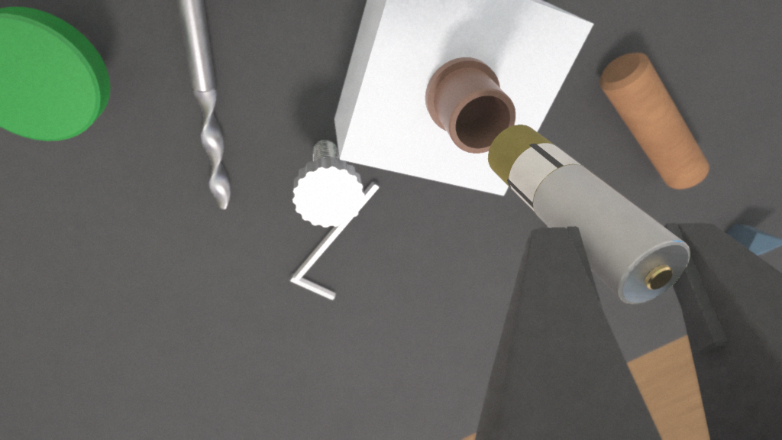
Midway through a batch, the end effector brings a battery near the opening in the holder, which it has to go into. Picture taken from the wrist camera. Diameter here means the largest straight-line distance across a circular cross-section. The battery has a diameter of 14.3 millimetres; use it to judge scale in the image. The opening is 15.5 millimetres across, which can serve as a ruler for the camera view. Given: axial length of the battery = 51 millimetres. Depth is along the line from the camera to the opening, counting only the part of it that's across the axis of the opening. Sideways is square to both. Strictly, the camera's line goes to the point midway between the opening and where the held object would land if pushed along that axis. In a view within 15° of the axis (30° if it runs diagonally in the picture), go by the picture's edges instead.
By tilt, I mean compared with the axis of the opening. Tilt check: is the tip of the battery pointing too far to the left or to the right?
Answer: left
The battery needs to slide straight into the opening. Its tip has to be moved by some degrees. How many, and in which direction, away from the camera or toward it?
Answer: 6 degrees, away from the camera.
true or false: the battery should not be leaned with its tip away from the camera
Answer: false
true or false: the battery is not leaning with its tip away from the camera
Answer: true
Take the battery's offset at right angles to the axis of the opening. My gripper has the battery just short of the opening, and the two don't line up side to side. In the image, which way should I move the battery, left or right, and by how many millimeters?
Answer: Left, 1.6 mm
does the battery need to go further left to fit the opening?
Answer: yes
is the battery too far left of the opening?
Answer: no
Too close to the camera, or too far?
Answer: Too far.
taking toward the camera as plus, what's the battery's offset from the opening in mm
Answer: -4.3 mm
